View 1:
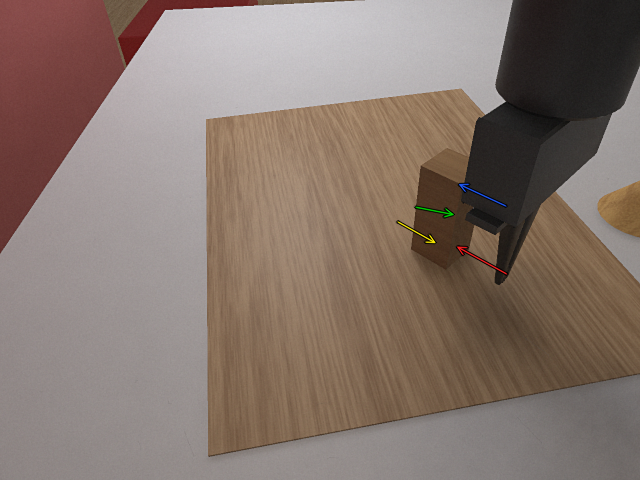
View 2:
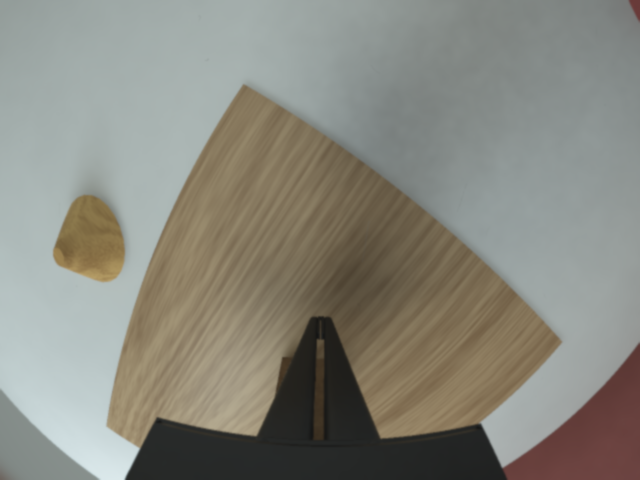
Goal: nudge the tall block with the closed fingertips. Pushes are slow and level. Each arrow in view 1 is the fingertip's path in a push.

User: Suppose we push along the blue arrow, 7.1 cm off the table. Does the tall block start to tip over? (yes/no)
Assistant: yes
